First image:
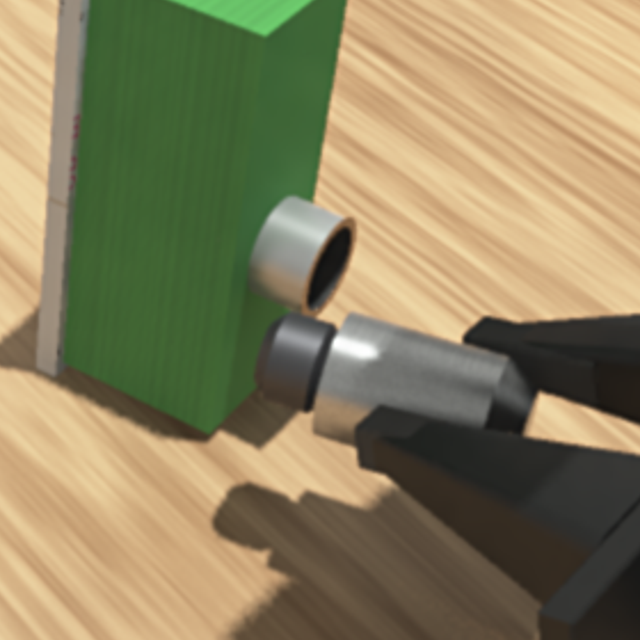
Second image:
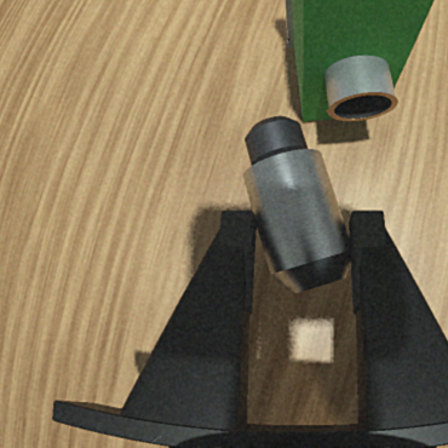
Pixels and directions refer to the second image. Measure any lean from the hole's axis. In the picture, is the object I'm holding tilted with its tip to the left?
Yes
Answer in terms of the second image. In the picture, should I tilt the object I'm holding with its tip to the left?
No
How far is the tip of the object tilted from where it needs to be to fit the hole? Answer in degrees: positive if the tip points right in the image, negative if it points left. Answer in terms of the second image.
-11°
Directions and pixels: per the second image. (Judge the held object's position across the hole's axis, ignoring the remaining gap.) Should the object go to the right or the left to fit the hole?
It should go to the right.
